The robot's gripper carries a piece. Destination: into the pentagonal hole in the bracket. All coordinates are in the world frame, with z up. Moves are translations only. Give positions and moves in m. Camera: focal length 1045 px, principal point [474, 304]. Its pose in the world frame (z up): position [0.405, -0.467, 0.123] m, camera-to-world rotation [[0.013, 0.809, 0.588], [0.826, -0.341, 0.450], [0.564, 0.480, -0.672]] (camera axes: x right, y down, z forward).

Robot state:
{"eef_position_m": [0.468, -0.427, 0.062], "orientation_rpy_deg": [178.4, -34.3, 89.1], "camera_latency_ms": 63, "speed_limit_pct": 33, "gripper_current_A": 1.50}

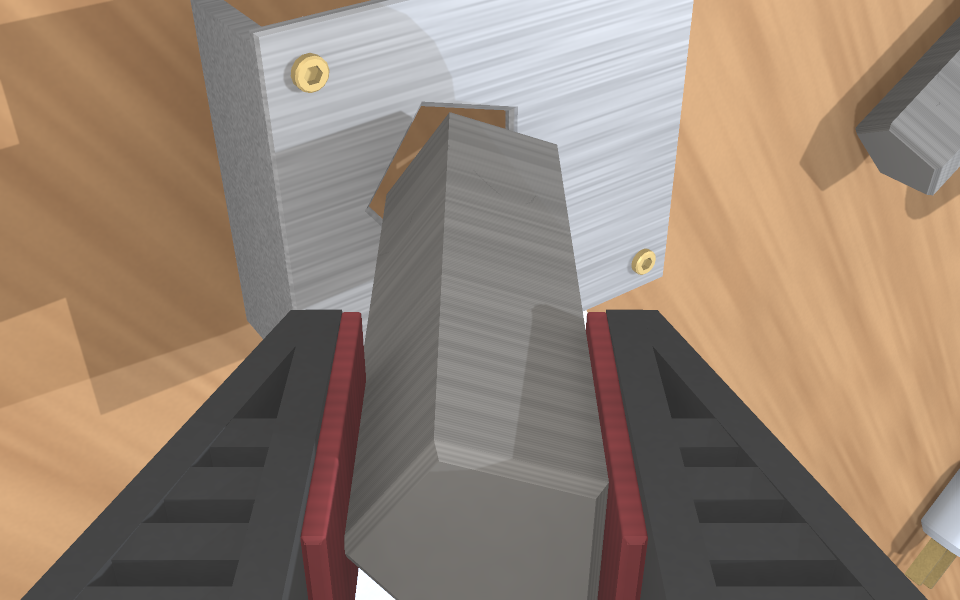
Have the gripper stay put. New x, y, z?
[0.468, -0.427, 0.062]

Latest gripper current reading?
1.50 A
